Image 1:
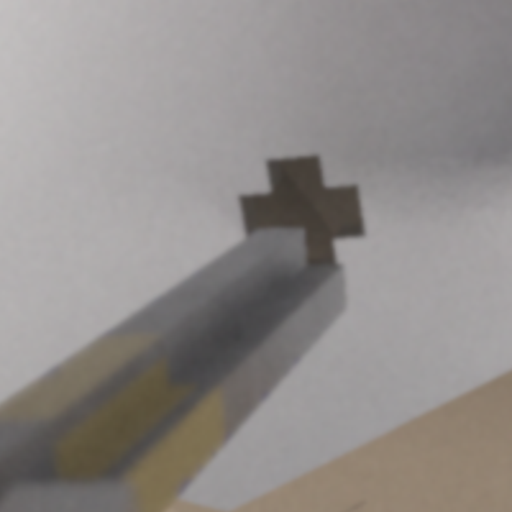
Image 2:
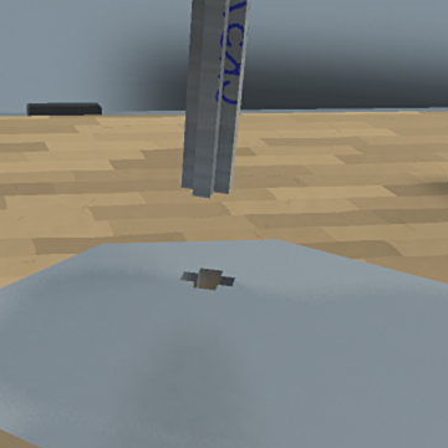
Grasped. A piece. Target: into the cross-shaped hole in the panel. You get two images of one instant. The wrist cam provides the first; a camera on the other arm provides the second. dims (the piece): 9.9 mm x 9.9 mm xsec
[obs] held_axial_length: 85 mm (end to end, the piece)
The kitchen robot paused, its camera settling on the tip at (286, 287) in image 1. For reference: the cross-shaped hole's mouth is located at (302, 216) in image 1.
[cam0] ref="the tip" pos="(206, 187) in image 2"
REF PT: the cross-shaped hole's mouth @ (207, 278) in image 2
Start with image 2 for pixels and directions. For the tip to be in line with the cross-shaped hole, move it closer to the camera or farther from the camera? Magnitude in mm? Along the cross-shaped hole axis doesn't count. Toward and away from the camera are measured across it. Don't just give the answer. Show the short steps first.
Image 2: tip at (206, 187), cross-shaped hole at (207, 278)
Image 1: tip at (286, 287), cross-shaped hole at (302, 216)
Let g be the gap along the axis, d the offset away from image 2's camera, and s the offset to the right in image 2
s ≈ -1.9 mm
In image 2 it looks 18.3 mm out along the axis: 0.92 g + 0.38 d = 18.3
In image 1 it looks 2.1 mm across the axis (right is positive): 0.75 d - 0.67 s = 2.1
Solving: g = 19.4 mm, d = 1.1 mm
Answer: 1.1 mm closer
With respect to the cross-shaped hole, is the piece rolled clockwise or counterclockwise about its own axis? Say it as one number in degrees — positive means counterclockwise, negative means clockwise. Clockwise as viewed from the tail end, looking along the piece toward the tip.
-4
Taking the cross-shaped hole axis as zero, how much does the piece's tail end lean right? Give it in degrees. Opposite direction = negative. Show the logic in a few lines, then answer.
Tip at (206, 187)
30 mm back along its center line: (219, 30)
If it were straight, that would be at (220, 26)
The difference has a component of 1.2 px left
At about 5.47 px/mm, that's 1.2 / 5.47 = 0.2 mm
Its tail end leans asin(0.2 / 30) = 0° that way
Answer: 0
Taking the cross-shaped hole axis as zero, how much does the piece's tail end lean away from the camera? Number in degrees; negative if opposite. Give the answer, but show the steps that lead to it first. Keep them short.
Tip at (206, 187)
30 mm back along its center line: (219, 30)
If it were straight, that would be at (220, 26)
The difference has a component of 2.7 px closer to the camera
At about 0.75 px/mm, that's 2.7 / 0.75 = 3.6 mm
Its tail end leans asin(3.6 / 30) = 7° that way, so its tip points farther from the camera
Answer: -7
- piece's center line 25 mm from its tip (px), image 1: (207, 356)
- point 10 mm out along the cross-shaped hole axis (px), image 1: (282, 246)
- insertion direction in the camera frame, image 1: [-0.01, -0.37, 0.93]
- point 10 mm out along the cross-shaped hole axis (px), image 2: (211, 234)
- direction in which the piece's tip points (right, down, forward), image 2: [-0.01, 0.78, 0.63]
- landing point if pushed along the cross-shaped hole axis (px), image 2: (199, 276)
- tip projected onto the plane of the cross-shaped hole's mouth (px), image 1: (325, 223)
